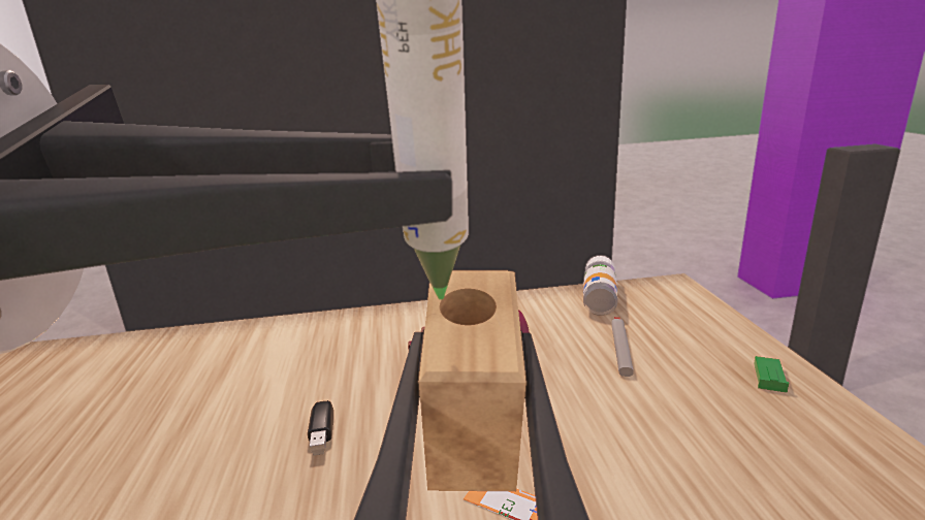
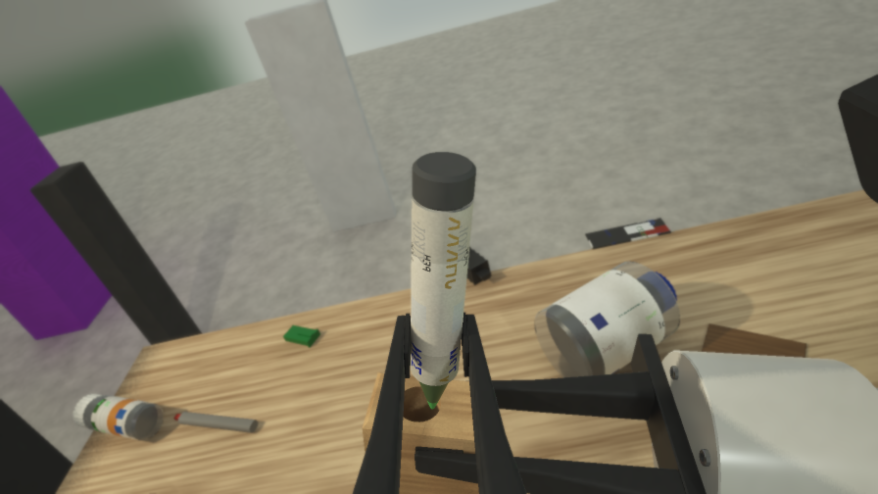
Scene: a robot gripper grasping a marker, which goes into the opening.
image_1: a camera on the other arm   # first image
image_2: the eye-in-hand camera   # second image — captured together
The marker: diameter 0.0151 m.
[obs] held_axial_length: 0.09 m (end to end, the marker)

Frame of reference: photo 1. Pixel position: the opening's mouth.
(467, 306)
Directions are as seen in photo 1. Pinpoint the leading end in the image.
(440, 297)
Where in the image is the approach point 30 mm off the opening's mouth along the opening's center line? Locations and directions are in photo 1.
(467, 210)
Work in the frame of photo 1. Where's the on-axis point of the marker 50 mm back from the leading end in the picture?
(427, 108)
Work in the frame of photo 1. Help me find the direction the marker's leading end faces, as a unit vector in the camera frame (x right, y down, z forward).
[0.03, 0.80, 0.59]
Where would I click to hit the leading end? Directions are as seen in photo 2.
(432, 407)
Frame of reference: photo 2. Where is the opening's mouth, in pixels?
(418, 403)
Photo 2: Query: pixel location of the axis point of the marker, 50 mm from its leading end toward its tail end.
(438, 293)
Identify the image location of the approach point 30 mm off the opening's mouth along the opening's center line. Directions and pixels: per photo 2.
(417, 342)
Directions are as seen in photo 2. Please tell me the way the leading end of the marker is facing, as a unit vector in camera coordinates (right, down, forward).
[-0.04, 0.82, 0.57]
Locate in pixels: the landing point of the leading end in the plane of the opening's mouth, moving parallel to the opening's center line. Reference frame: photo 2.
(432, 421)
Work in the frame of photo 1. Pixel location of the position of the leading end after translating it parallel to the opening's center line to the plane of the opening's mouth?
(441, 319)
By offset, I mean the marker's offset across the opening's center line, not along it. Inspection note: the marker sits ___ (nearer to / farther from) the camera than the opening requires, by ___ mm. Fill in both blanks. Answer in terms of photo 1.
Nearer to, 5.4 mm
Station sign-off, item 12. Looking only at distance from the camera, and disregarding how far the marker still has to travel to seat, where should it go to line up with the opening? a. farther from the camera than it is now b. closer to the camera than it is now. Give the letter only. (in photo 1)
a
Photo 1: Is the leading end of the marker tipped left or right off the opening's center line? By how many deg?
Right, 1°
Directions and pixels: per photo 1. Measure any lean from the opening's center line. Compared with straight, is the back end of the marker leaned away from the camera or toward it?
Toward the camera
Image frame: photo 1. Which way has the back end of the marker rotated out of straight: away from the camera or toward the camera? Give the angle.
Toward the camera, 2°
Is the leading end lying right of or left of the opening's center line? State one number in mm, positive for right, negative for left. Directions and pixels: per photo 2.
4.7
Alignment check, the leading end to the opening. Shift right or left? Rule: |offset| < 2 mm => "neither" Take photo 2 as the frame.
Left
